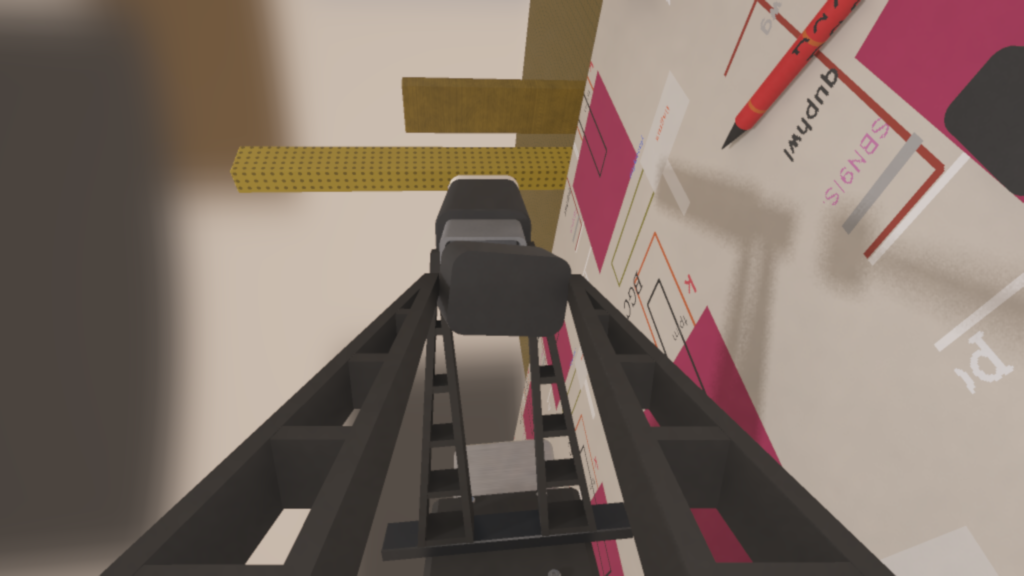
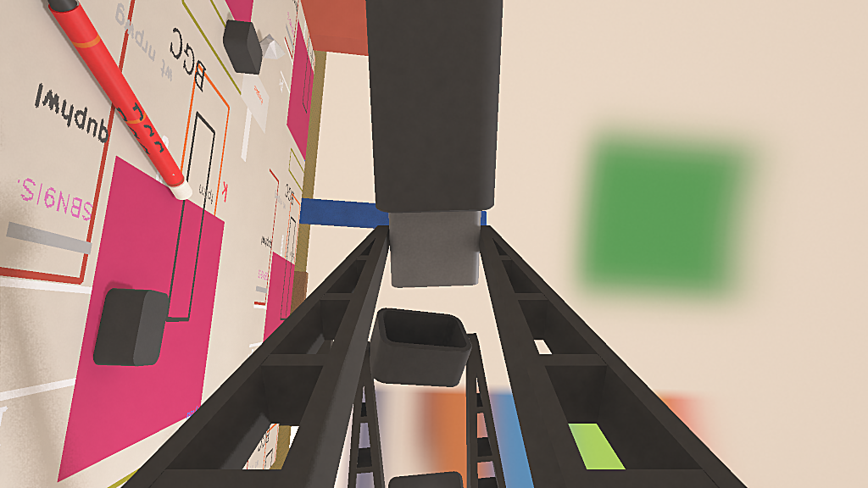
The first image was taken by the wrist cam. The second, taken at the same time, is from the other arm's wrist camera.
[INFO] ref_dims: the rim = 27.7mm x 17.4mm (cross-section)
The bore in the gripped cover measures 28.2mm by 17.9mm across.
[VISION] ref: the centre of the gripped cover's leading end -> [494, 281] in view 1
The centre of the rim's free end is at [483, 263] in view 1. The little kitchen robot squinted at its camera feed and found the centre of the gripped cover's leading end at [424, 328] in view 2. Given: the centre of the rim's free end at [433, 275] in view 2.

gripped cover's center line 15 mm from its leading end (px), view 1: [510, 295]
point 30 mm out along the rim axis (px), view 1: [483, 297]
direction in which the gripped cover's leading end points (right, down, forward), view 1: [-0.30, -0.25, 0.92]
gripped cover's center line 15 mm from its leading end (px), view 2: [414, 362]
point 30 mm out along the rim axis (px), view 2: [434, 353]
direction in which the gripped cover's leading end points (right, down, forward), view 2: [0.25, -0.89, -0.38]
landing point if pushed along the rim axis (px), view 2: [423, 274]
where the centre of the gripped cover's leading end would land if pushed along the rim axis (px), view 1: [493, 260]
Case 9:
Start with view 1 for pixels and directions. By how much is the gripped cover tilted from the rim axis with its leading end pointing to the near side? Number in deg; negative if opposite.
-5
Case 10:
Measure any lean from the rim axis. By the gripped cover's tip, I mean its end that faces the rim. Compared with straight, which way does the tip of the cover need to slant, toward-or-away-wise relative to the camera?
Toward the camera
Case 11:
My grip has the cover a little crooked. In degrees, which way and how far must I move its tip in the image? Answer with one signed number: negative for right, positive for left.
-15°
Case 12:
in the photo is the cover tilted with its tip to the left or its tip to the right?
left
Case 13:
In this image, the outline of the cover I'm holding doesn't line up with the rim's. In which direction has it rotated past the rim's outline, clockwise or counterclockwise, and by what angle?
Clockwise, 8°.
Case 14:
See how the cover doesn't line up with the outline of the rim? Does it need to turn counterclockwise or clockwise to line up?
counterclockwise
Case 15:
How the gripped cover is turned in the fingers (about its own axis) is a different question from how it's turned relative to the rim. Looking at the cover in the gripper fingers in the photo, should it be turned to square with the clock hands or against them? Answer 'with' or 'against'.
against
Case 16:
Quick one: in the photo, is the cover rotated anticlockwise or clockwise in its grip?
It's rotated clockwise in its grip.
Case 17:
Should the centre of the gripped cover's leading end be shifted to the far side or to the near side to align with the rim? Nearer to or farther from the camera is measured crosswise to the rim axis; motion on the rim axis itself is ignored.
far side
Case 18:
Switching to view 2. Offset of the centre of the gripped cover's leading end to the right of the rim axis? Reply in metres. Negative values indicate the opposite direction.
-0.0034
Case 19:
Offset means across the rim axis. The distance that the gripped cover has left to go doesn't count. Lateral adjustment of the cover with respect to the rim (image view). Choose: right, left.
Right
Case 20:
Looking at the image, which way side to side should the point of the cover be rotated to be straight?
Left
